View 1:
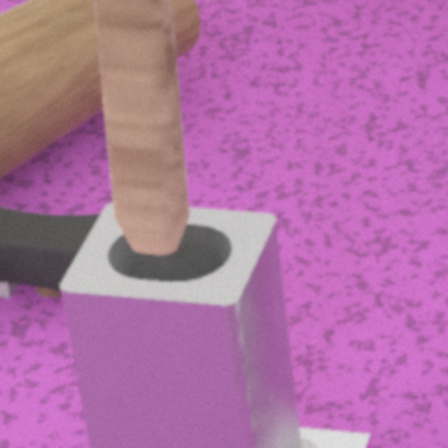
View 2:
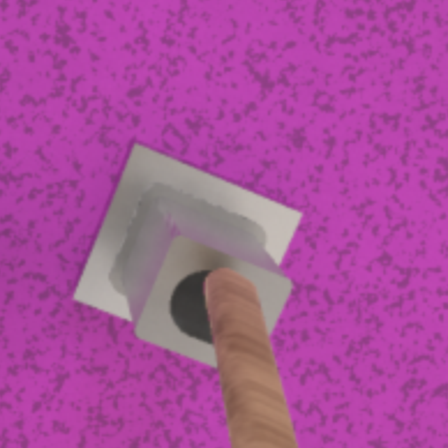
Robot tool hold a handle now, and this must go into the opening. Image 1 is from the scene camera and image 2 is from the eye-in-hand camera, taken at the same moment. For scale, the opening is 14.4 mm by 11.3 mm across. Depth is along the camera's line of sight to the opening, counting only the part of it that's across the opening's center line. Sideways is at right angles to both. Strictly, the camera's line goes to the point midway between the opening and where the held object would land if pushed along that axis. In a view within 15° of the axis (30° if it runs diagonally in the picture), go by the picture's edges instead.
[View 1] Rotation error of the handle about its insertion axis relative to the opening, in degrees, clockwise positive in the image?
+4.9

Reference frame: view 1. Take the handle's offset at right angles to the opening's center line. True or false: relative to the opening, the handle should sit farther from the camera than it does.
True

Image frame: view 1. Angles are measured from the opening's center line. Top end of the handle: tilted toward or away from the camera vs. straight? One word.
away

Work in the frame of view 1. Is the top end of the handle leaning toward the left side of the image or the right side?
Right side

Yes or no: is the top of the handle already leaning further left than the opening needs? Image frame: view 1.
no

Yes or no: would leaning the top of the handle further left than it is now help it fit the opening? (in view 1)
yes

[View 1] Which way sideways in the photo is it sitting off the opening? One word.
left

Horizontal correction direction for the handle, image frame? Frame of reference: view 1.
right
